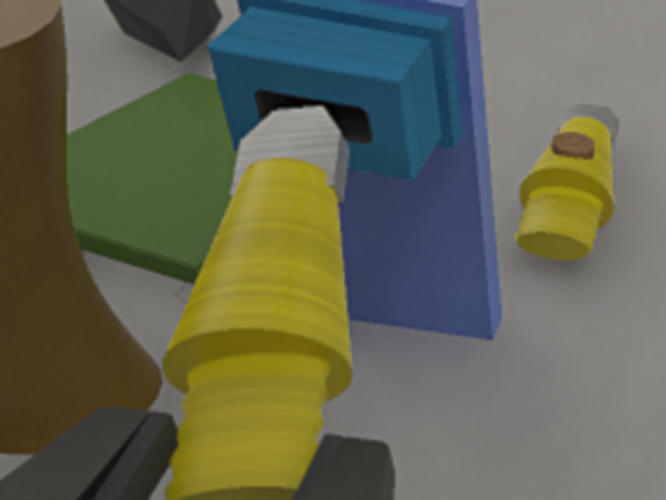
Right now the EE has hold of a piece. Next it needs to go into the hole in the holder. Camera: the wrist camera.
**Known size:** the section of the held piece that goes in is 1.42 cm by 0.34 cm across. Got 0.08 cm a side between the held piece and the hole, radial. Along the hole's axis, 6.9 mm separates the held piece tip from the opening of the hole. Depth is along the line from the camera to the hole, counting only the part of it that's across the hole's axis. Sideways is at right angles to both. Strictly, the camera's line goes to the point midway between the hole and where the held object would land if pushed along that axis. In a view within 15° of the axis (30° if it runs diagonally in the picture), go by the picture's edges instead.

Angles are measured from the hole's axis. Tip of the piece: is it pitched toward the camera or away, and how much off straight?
Toward, 3°

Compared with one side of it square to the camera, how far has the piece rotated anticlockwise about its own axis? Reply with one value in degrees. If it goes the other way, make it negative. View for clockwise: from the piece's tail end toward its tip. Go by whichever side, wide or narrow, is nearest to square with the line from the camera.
30

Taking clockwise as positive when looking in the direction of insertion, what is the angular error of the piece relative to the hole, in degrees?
-11°

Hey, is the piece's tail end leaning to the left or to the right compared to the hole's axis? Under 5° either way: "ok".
right

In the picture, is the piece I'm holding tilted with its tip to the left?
Yes

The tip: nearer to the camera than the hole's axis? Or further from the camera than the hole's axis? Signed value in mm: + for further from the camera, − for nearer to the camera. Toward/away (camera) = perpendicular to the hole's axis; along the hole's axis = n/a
-4.1

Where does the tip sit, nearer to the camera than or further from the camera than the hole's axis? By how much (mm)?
nearer, 4.1 mm

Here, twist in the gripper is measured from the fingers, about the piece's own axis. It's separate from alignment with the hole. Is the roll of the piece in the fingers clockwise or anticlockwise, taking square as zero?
anticlockwise
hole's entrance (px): (314, 117)
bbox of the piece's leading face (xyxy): [273, 106, 327, 120]
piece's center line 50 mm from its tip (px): (259, 374)
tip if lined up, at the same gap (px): (297, 137)
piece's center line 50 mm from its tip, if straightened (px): (138, 301)
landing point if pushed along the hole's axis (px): (318, 93)
